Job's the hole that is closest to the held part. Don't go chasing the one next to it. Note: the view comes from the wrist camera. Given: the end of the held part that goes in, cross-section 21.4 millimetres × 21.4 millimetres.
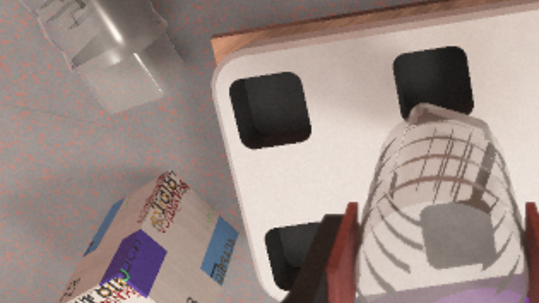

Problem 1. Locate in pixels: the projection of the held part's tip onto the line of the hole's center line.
(432, 107)
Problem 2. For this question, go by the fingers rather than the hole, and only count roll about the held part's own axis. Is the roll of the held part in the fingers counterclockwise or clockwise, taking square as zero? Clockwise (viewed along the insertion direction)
clockwise
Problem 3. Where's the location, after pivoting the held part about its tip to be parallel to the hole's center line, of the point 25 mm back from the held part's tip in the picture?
(442, 183)
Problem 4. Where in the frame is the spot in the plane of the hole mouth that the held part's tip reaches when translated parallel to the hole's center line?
(442, 122)
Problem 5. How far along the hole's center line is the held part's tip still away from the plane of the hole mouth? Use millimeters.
Can't tell exactly when looking along the axis: probably 20 to 40 mm. A side view would settle it.
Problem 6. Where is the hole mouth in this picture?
(433, 86)
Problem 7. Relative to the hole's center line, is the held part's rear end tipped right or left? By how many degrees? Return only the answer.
0°
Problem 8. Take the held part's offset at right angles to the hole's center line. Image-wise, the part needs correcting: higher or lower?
Higher
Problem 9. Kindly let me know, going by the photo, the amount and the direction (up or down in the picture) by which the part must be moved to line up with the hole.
Up, 11.0 mm
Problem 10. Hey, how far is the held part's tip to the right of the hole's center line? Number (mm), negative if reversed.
2.6
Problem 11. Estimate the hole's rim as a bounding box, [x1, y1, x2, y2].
[390, 43, 476, 127]
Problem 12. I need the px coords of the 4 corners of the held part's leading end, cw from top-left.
(415, 100), (491, 123), (467, 194), (393, 173)
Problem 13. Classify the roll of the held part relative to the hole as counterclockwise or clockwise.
clockwise
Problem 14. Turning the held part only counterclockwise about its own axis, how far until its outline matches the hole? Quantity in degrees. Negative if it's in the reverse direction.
26
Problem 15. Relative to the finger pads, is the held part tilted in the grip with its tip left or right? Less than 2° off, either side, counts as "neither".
neither
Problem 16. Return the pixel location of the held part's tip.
(442, 148)
